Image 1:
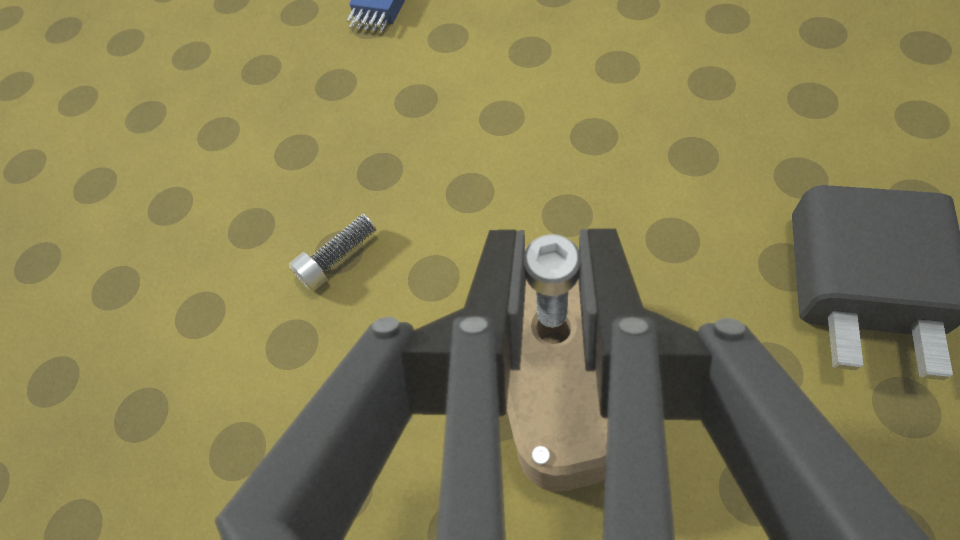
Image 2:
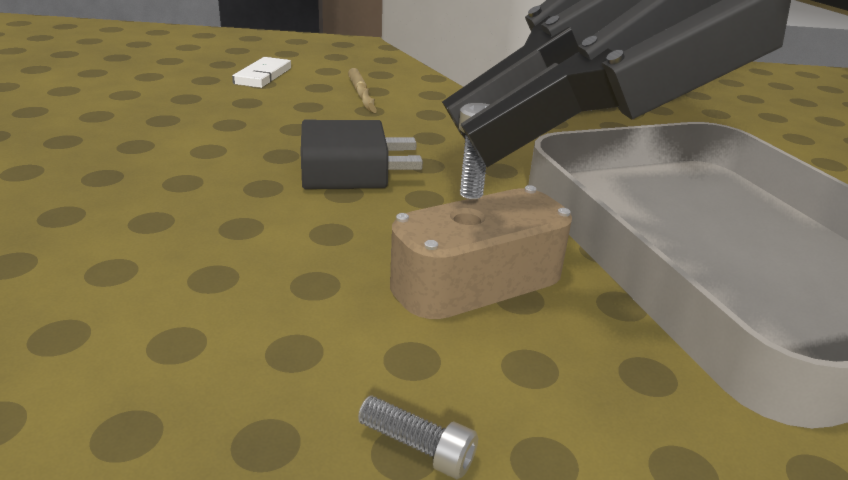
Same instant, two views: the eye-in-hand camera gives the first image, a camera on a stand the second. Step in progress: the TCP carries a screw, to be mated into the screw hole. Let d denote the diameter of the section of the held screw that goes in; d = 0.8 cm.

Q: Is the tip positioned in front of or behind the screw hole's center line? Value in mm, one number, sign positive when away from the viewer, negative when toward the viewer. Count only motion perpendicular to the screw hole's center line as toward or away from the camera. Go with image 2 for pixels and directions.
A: -0.3
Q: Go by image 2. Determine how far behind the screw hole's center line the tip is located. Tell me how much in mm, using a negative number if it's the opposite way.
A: -0.3
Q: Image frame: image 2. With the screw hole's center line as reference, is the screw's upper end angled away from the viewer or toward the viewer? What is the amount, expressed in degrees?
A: 0 degrees
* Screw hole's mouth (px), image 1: (553, 325)
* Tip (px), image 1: (552, 313)
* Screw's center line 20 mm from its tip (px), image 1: (552, 278)
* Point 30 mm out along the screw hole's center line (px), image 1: (553, 274)
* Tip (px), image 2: (471, 194)
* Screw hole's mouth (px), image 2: (467, 216)
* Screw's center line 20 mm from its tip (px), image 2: (477, 139)
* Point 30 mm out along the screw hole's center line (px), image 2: (475, 134)
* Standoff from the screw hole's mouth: 8.6 mm
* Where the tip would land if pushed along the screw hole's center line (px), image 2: (469, 216)
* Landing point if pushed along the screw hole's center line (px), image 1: (552, 326)
